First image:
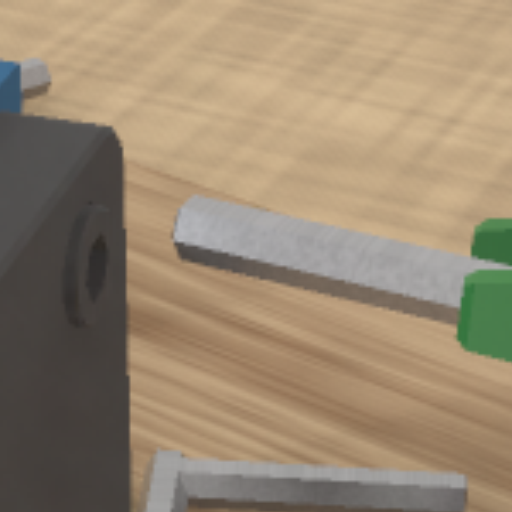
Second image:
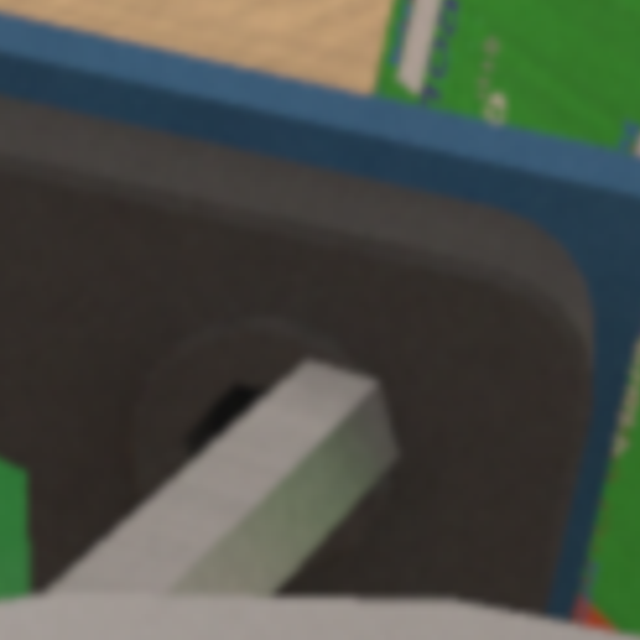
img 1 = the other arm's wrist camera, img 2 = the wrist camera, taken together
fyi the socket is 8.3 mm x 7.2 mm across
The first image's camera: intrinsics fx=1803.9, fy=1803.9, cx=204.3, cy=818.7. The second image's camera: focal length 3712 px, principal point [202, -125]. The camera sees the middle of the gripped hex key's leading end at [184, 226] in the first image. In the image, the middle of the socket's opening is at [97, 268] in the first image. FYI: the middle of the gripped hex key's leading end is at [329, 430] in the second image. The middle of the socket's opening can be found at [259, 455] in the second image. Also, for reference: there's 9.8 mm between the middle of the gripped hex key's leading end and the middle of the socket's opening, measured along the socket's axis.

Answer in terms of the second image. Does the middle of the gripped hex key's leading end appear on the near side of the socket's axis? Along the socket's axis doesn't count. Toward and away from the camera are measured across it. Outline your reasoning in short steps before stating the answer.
The second image: tip at [329, 430], socket at [259, 455]
The first image: tip at [184, 226], socket at [97, 268]
Let g be the gap along the axis, d the offset away from the second image's camera, and s the offset to the right in the second image
s ≈ 3.2 mm
In the second image it looks -2.2 mm out along the axis: 0.3 g + 0.95 d - 0.03 s = -2.2
In the first image it looks 9.4 mm out along the axis: 0.95 g + 0.14 d + 0.26 s = 9.4
Solving: g = 9.8 mm, d = -5.3 mm
=> Yes
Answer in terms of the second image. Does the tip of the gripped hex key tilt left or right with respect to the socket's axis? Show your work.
Tip at [329, 430]
20 mm back along its center line: [227, 531]
If it were straight, that would be at [300, 556]
The difference has a component of 76.5 px left
At about 22.4 px/mm, that's 76.5 / 22.4 = 3.4 mm
Its back end leans asin(3.4 / 20) = 10° that way, so its tip points right
=> Right
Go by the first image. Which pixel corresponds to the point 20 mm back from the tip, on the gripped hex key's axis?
[341, 263]
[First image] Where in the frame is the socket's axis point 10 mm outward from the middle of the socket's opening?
[177, 280]
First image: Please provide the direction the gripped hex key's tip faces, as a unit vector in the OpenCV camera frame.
[-0.90, -0.31, 0.31]
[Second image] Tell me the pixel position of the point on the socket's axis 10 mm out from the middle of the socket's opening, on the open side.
[242, 512]
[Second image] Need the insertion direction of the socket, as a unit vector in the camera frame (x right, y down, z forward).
[0.10, -0.13, 0.99]
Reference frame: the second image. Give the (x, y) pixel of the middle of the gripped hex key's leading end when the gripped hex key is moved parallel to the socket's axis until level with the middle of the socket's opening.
[342, 378]
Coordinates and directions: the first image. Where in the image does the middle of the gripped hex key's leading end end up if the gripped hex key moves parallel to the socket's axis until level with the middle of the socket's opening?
[104, 214]
